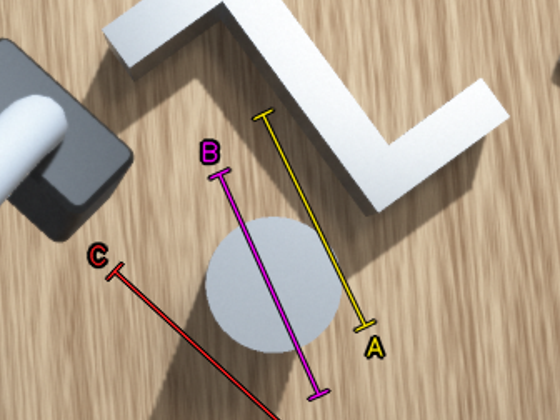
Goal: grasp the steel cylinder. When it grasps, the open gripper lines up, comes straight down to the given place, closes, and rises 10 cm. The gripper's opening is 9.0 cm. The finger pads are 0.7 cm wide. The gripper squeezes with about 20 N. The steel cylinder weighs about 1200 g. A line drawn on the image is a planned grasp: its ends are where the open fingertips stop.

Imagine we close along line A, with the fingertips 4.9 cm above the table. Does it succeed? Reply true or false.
false
